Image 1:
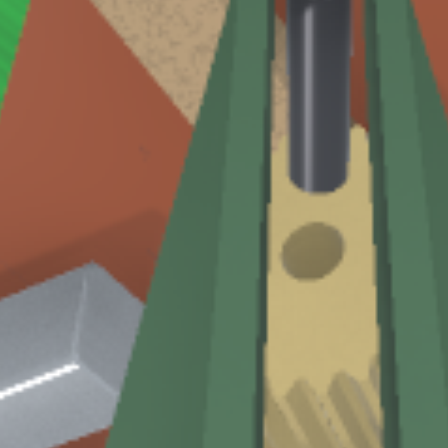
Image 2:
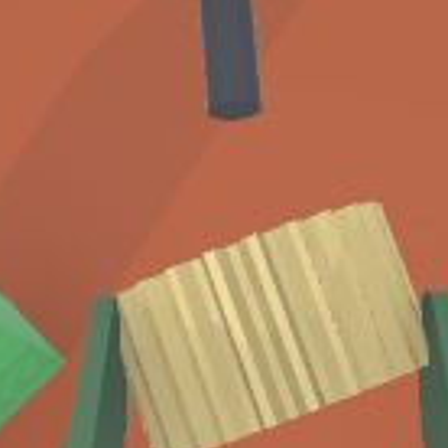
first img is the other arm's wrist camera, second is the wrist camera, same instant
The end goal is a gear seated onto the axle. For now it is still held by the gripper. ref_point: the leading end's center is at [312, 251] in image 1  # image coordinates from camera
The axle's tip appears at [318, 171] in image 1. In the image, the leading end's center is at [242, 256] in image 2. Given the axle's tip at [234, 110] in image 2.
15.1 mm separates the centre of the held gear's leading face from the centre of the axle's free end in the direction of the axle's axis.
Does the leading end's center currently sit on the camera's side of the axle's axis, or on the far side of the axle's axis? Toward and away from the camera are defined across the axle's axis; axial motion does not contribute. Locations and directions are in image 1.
Far side
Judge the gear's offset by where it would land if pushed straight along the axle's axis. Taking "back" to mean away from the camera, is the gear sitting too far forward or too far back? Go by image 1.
too far back
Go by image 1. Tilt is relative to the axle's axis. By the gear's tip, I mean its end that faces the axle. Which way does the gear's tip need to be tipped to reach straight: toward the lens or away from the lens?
Away from the lens, by 8.9°.
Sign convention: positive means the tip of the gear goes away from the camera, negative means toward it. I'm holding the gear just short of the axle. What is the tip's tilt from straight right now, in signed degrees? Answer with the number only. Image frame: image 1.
-8.9
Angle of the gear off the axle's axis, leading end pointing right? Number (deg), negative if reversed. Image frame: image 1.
-15.3
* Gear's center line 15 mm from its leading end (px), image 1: [348, 327]
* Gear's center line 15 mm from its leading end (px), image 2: [291, 391]
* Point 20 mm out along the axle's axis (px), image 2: [250, 292]
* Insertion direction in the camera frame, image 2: [-0.09, -0.94, 0.33]
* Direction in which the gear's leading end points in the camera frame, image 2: [-0.35, -0.92, 0.16]
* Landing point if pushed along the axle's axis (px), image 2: [230, 122]
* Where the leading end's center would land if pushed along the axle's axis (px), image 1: [312, 143]
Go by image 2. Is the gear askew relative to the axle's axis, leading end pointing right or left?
Left
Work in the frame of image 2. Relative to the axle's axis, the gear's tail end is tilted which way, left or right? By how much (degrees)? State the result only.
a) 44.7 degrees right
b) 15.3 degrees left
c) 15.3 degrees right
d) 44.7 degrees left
c
